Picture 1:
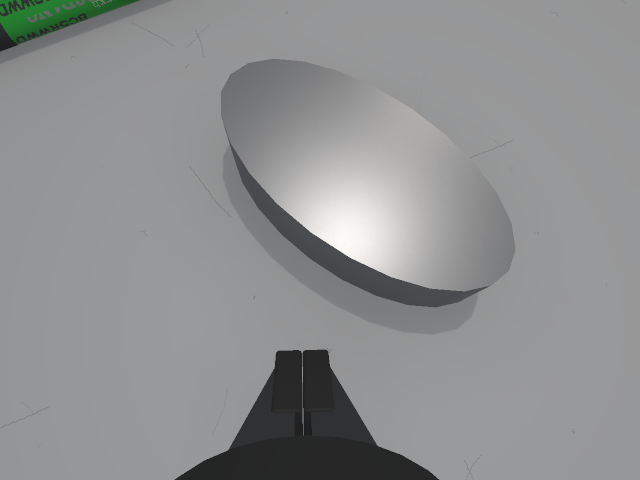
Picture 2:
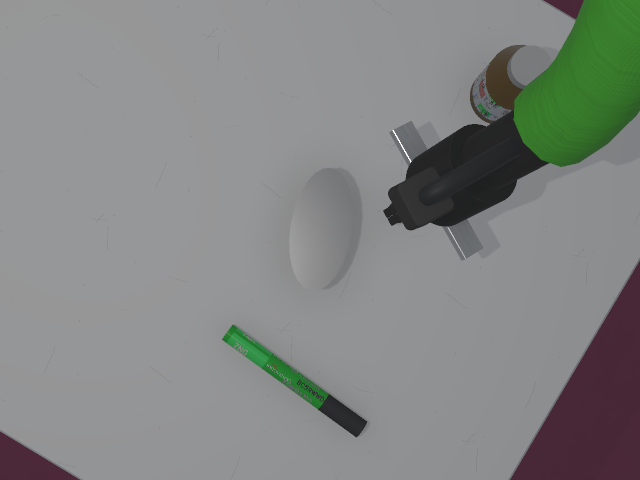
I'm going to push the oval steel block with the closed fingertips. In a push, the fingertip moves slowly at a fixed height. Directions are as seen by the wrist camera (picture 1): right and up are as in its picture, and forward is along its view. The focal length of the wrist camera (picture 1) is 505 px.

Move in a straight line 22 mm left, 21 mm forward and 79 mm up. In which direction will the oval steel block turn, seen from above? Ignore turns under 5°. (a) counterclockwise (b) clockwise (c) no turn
b

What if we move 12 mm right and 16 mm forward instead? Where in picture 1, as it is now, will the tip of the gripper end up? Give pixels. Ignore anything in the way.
[342, 367]
